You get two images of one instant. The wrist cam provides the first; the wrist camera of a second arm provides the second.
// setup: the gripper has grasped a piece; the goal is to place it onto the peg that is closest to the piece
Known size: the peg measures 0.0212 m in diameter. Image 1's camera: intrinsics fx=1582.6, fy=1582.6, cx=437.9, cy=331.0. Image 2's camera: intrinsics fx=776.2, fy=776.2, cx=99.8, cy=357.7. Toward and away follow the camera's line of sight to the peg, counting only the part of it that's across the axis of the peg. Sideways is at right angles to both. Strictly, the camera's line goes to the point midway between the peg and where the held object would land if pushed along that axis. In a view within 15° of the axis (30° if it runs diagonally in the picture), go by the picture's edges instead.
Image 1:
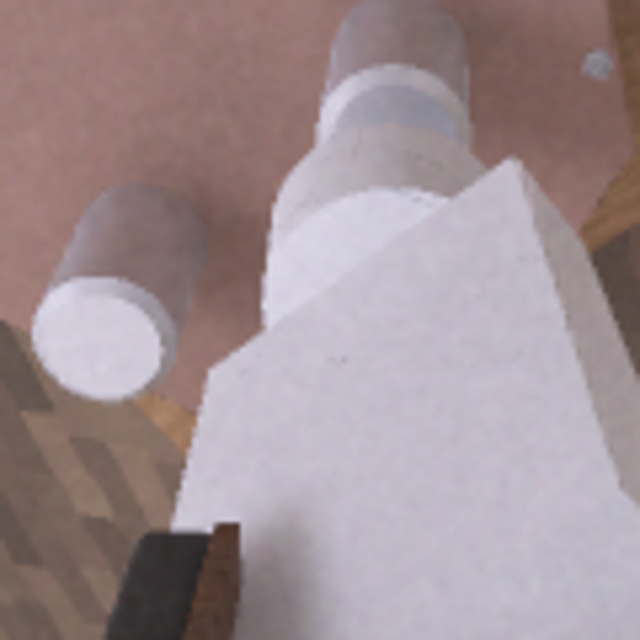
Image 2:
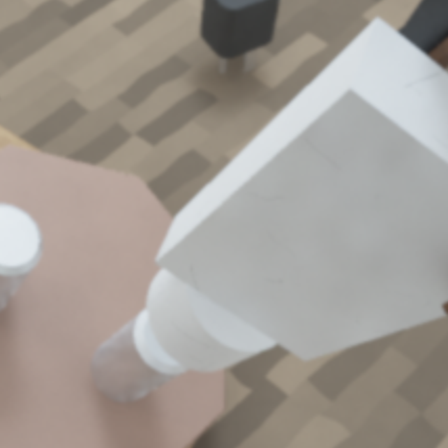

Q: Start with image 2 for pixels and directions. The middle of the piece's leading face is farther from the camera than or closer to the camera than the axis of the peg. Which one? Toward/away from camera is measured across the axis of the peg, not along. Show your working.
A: Image 2: leading end at (198, 315), peg at (171, 336)
Image 1: leading end at (390, 234), peg at (393, 143)
Let g be the gap along the axis, d the offset away from image 2's camera, and s the offset downward in image 2
s ≈ -0.4 mm
In image 2 it looks 8.8 mm out along the axis: 0.54 g + 0.84 d = 8.8
In image 1 it looks 11.4 mm out along the axis: 0.37 g - 0.9 d - 0.22 s = 11.4
Solving: g = 21.9 mm, d = -3.6 mm
Answer: closer
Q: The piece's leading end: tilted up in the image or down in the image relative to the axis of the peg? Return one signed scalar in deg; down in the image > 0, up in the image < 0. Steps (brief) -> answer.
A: Leading end at (198, 315)
50 mm back along its center line: (324, 241)
If it were straight, that would be at (318, 231)
The difference has a component of 11.0 px down in the image
At about 5.02 px/mm, that's 11.0 / 5.02 = 2.2 mm
Its tail end leans asin(2.2 / 50) = 3° that way, so its leading end points up in the image
Answer: -3
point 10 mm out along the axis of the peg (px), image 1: (392, 172)
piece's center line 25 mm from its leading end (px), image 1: (394, 329)
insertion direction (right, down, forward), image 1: [0.00, -0.48, 0.88]
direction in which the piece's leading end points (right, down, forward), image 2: [-0.39, 0.25, 0.89]
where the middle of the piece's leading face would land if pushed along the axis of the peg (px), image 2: (161, 341)
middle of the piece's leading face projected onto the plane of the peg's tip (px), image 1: (395, 168)
